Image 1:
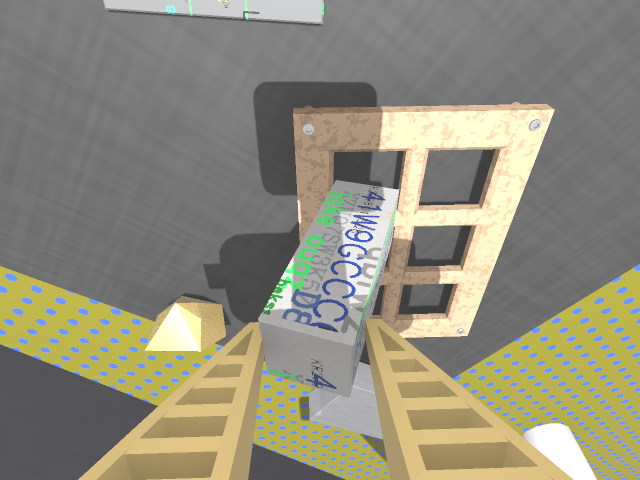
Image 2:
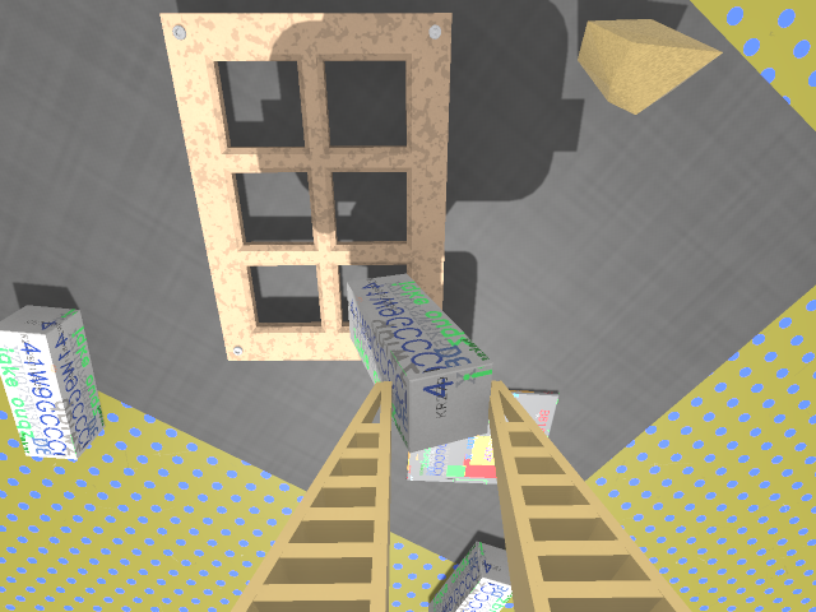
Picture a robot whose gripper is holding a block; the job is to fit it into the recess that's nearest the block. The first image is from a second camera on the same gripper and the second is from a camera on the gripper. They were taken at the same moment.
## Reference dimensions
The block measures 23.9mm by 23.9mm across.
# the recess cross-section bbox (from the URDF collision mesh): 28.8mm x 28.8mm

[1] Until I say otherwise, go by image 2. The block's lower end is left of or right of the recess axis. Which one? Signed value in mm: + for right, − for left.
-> +2.2

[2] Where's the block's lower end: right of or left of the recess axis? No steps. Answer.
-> Right

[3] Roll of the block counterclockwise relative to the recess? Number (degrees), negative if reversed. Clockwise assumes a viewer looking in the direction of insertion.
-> 0.0

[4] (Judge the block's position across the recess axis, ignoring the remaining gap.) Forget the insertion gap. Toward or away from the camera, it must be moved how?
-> Away from the camera

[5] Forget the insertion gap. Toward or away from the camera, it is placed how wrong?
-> Too much toward the camera

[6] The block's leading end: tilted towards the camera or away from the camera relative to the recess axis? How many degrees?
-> Away, 3.4 degrees

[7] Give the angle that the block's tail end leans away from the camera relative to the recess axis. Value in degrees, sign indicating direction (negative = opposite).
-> -3.4

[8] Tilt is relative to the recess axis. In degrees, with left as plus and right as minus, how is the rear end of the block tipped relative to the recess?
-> -19.0°
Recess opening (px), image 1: (368, 185)
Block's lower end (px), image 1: (365, 210)
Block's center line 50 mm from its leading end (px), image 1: (328, 303)
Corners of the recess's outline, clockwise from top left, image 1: (334, 154), (407, 153), (398, 213), (332, 215)
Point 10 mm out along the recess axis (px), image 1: (371, 198)
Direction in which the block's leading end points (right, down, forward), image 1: [0.30, -0.60, 0.74]
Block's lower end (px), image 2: (377, 305)
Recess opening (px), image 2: (373, 298)
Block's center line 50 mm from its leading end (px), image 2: (424, 370)
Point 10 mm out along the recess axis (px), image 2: (371, 308)
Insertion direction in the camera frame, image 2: [-0.01, -0.44, 0.90]
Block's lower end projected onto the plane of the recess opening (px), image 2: (379, 291)
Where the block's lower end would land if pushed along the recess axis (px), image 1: (361, 192)
